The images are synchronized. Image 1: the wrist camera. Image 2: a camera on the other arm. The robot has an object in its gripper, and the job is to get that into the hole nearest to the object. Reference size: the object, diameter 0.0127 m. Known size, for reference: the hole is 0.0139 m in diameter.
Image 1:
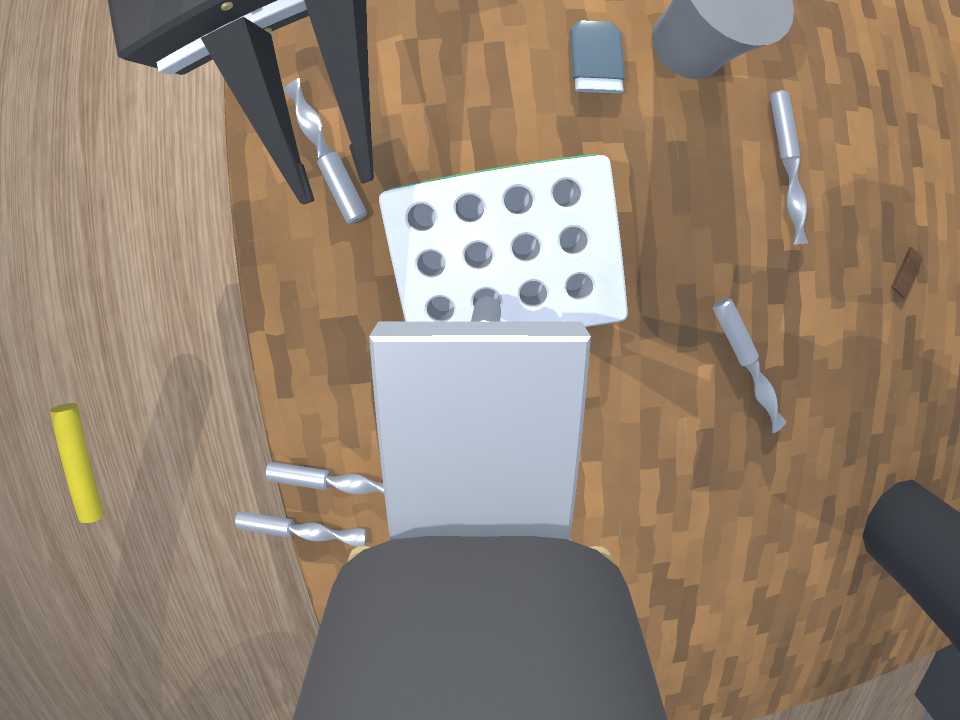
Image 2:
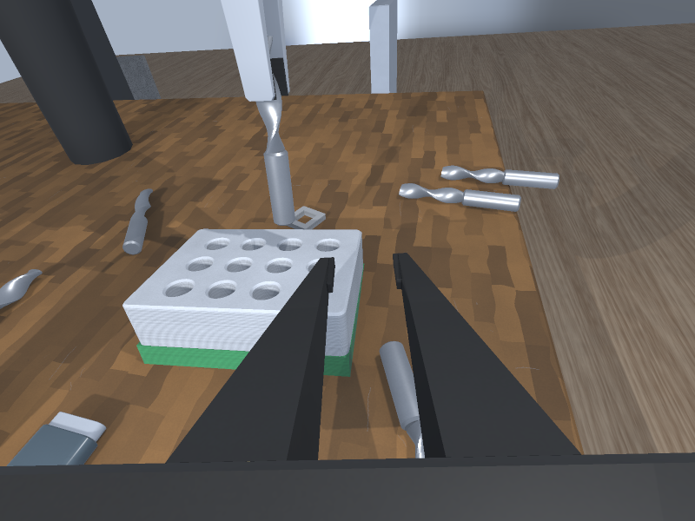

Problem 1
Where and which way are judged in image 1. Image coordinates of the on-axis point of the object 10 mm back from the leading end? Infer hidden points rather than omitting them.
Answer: [486, 314]
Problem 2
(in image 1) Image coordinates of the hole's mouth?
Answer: [486, 302]
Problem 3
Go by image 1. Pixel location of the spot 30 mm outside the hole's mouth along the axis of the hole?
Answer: [486, 319]
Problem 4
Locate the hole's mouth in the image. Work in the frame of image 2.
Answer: [289, 244]
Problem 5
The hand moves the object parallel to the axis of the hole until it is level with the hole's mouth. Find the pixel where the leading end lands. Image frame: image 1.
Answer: [487, 300]
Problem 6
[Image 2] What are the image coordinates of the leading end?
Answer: [284, 222]
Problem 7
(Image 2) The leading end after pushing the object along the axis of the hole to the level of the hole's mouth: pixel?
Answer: [288, 245]
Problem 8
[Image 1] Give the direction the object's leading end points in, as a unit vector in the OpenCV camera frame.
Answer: [0.05, -0.36, 0.93]
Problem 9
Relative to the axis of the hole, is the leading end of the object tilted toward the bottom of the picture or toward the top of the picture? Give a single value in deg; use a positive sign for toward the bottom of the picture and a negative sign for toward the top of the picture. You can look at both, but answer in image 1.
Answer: 0.4
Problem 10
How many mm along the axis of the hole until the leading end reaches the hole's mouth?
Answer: 15.7 mm
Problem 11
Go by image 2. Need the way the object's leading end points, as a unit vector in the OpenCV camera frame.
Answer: [0.03, 0.84, 0.54]
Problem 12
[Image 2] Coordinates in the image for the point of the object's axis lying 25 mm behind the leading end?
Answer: [279, 181]
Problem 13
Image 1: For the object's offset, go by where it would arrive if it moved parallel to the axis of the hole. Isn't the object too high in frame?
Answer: Yes
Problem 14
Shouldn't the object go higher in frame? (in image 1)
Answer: No
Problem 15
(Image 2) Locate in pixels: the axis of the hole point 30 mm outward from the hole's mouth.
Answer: [282, 198]
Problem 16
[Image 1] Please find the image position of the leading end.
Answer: [487, 308]
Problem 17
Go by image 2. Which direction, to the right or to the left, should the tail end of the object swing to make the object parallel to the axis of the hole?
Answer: Left
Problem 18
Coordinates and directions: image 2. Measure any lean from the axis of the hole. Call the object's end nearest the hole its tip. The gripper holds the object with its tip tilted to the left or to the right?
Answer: The tip is tilted to the left.
